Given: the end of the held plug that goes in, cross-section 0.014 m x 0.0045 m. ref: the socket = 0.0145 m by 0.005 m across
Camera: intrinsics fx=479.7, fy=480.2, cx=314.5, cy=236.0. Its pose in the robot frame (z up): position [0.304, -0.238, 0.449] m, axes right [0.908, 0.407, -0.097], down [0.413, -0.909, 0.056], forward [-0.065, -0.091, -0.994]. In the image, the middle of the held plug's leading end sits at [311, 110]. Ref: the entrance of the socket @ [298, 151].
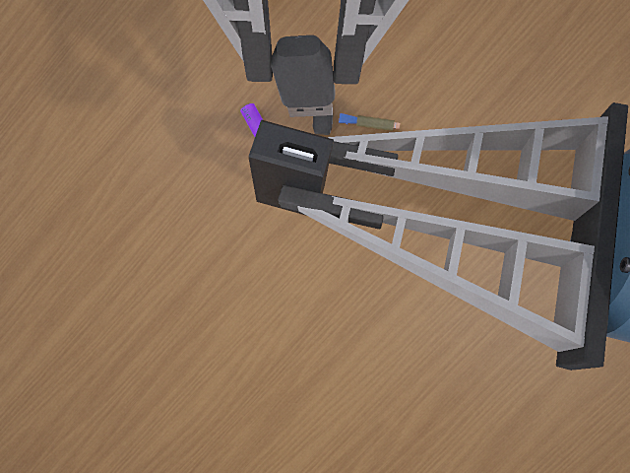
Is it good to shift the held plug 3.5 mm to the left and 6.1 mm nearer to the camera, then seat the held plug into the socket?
Not yet. Tilt the held plug's back end 9° to the right, pivoting on its tip. Twist it 15° clockwise, as seen from its back end. Then make that move, and push it straight in.
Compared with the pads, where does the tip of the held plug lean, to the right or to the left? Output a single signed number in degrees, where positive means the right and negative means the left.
8
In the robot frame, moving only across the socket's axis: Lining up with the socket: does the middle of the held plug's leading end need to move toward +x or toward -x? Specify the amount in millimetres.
-x, 1.0 mm
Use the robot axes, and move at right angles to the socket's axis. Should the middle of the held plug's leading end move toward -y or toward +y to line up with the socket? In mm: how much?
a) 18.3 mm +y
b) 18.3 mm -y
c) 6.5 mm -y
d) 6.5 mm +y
c
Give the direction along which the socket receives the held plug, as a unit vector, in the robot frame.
[0.00, -0.36, -0.93]
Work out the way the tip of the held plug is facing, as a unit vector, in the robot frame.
[0.14, -0.30, -0.94]
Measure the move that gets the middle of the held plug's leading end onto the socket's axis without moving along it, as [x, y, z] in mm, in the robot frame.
[-1.0, -6.5, 2.5]
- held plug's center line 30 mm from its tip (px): [299, 51]
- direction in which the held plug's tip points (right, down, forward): [0.10, 0.28, 0.95]
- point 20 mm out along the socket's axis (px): [299, 123]
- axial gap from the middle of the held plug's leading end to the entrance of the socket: 18.2 mm
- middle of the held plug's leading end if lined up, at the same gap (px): [299, 126]
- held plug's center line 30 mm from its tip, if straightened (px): [316, 52]
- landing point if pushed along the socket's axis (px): [308, 136]
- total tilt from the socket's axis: 9°
